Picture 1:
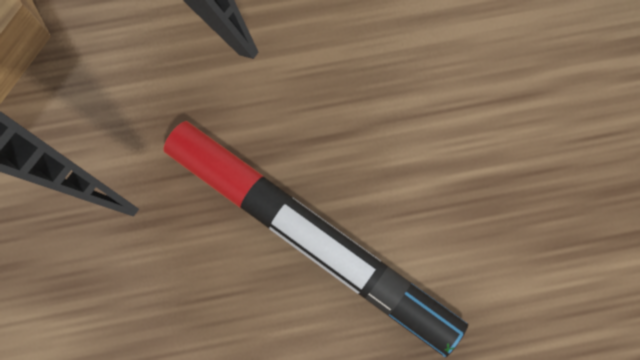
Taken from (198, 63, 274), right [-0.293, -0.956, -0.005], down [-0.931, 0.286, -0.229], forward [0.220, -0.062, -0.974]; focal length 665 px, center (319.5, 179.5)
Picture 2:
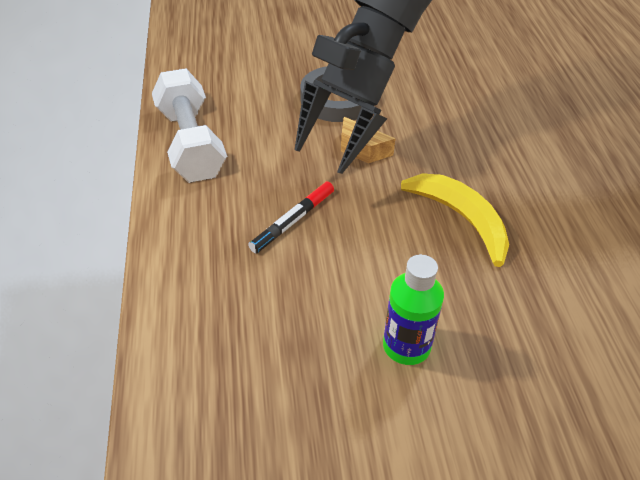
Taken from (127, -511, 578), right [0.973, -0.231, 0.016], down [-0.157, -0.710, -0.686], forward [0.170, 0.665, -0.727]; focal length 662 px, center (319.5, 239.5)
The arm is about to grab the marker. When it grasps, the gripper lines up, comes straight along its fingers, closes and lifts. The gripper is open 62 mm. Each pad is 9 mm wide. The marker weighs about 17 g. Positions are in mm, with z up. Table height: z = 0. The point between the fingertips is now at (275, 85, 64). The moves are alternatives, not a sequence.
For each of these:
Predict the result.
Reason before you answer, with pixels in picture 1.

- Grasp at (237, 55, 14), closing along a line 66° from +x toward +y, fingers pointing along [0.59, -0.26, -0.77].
Open fingertips: (236, 224) and (392, 242)
Their height above the table: 14 mm
Way in: clear.
The fingers overlap it by 6 mm from their tips.
They meet a corner or a slope.
That's too steep for friction to hold.
Answer: It slips out of the fingers as they lift.

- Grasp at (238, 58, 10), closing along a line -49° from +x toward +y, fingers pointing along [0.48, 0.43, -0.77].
Open fingertips: (265, 301) and (346, 170)
Their height above the table: 10 mm
Way in: clear.
The fingers overlap it by 11 mm from their tips.
Width at the pads: 15 mm
Once gripped, the pads press on it about 5° from head-on.
Weight: about 17 g
Center of mass: (310, 234)
The pads can hold that.
Answer: It's held firmly, and lifts cleanly.

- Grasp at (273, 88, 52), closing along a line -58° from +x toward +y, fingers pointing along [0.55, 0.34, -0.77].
Open fingertips: (128, 211) and (251, 82)
Their height above the table: 52 mm
Way in: clear.
Between the pads: nothing. They close 51 mm to the side of it.
Answer: The fingers miss it, and close on air.

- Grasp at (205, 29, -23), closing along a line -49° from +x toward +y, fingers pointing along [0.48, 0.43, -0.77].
Open fingertips: (356, 359) and (426, 237)
Their height above the table: -23 mm
Way in: a finger hits the table at (489, 255).
Answer: A finger hits the table on the way in.

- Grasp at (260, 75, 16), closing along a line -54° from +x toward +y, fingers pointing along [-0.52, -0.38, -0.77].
Open fingertips: (199, 253) and (297, 131)
Their height above the table: 16 mm
Way in: clear.
The fingers overlap it by 3 mm from their tips.
They meet a corner or a slope.
That's too steep for friction to hold.
Answer: It slips out of the fingers as they lift.
